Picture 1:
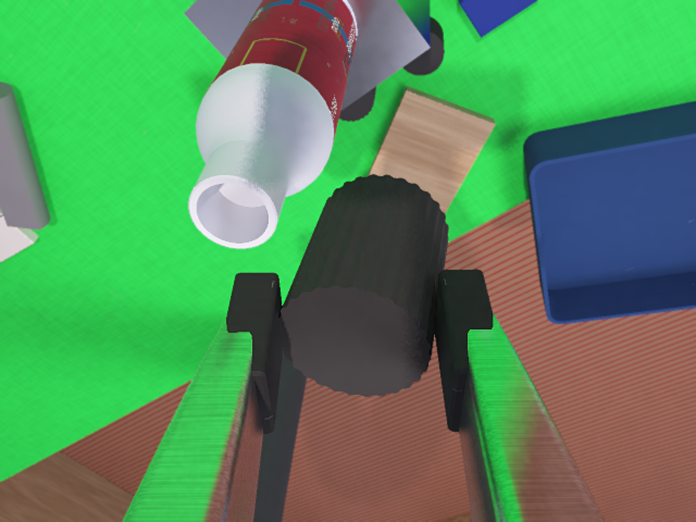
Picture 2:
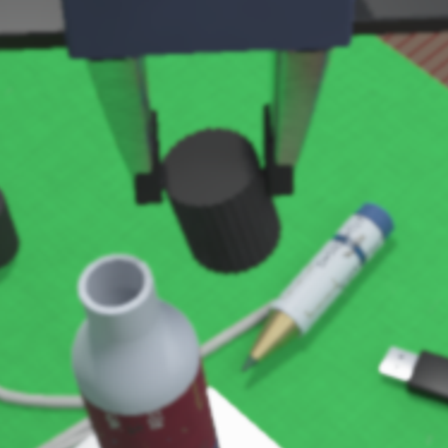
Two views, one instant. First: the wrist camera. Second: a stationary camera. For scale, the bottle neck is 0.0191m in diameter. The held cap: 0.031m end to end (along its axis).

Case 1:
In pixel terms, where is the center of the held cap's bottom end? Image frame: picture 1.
(384, 229)
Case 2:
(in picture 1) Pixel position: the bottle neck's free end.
(232, 214)
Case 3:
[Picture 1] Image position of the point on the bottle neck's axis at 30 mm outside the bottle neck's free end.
(192, 313)
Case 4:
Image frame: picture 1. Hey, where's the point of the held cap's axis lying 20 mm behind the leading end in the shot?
(364, 299)
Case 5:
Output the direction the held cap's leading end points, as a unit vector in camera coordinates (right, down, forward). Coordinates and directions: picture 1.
[0.21, -0.63, 0.75]
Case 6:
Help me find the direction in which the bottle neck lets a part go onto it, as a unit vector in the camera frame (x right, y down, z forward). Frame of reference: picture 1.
[0.10, -0.64, 0.76]
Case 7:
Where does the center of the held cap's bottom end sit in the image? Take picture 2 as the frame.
(235, 236)
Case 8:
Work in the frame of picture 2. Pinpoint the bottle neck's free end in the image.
(115, 283)
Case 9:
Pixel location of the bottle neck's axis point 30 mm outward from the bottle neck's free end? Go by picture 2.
(95, 215)
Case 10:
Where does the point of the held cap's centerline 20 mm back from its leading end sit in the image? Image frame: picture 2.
(218, 191)
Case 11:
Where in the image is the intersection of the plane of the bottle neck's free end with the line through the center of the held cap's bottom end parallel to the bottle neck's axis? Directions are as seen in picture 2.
(238, 255)
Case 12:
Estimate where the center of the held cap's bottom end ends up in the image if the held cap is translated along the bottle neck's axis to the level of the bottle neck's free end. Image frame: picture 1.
(386, 204)
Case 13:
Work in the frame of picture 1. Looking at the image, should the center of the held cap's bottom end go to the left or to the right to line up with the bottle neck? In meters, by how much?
left, 0.030 m
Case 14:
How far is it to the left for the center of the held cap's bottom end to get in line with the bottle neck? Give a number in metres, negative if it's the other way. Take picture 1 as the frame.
+0.030
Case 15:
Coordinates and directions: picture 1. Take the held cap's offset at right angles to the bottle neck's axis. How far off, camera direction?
12 mm too close to the camera.
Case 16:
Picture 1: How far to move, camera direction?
12 mm away from the camera.
